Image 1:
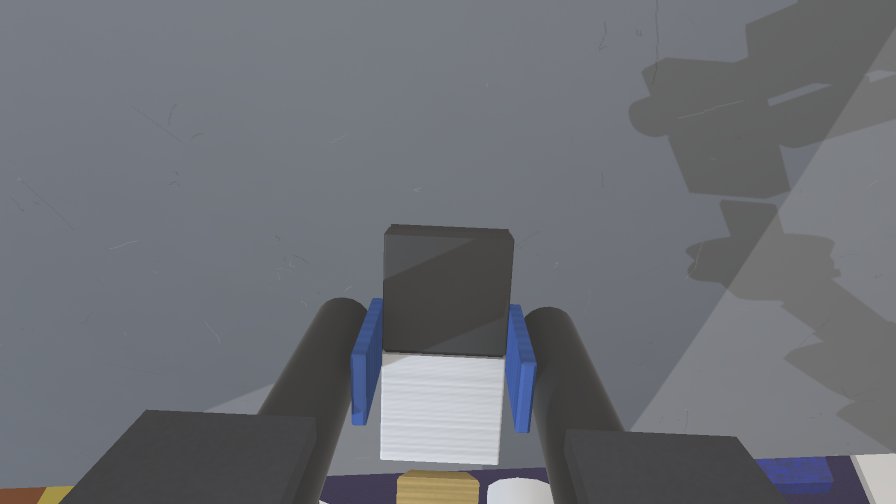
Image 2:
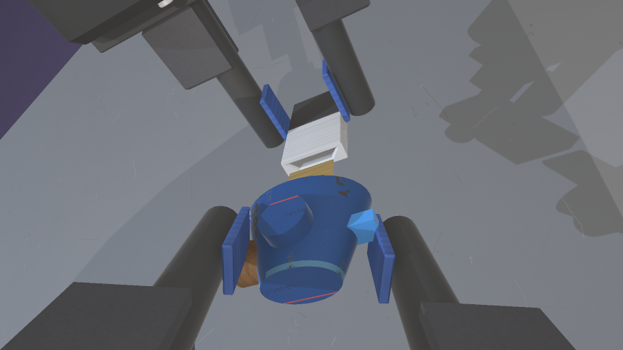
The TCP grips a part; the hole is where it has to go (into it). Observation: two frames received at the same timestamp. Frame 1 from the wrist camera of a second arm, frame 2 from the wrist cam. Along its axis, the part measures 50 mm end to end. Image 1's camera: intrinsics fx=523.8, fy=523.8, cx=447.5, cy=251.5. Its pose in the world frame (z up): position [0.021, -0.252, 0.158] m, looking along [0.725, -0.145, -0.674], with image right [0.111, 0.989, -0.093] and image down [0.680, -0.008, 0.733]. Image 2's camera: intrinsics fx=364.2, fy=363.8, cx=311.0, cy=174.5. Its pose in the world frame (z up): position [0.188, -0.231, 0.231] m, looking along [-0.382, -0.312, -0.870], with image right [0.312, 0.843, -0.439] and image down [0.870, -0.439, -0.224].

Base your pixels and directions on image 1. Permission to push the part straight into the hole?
Yes. It's lined up and straight, so slide it straight in.
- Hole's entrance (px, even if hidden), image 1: [439, 452]
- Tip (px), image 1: [438, 474]
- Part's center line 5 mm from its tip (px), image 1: [437, 494]
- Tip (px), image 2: [312, 169]
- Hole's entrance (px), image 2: [313, 160]
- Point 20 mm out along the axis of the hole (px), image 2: [310, 195]
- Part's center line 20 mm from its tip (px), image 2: [308, 206]
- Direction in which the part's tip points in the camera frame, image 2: [0.07, -0.62, 0.78]
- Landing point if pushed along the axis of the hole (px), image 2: [313, 160]
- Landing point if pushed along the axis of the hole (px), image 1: [439, 452]
